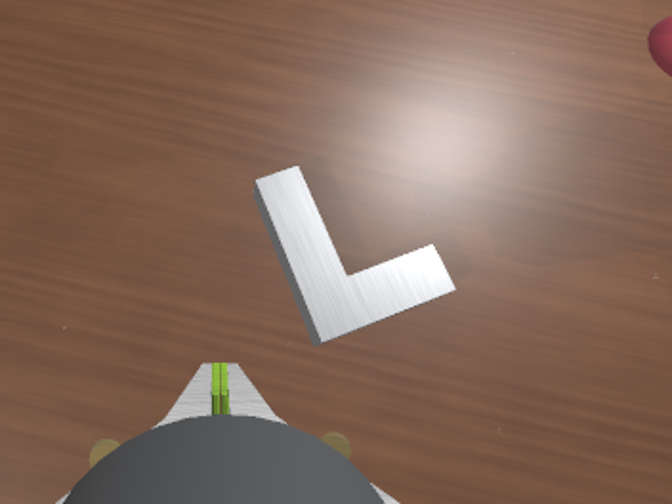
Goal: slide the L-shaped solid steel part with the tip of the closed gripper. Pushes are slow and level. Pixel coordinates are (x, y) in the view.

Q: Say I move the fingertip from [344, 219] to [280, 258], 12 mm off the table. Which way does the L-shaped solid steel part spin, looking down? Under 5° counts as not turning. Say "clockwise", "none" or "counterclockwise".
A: counterclockwise

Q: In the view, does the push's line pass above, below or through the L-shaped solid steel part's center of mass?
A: Above it

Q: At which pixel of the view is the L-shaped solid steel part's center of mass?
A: [336, 266]
